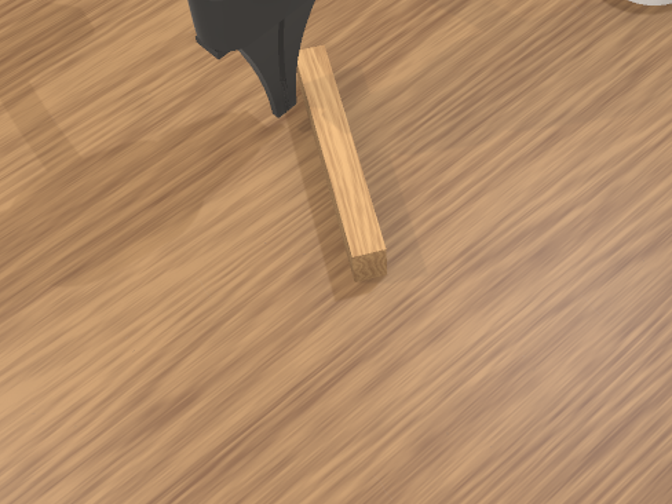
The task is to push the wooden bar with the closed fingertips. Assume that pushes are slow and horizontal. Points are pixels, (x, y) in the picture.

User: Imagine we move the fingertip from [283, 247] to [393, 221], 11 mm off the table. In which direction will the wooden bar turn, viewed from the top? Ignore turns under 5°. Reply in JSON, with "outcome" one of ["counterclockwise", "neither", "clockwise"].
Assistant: {"outcome": "counterclockwise"}
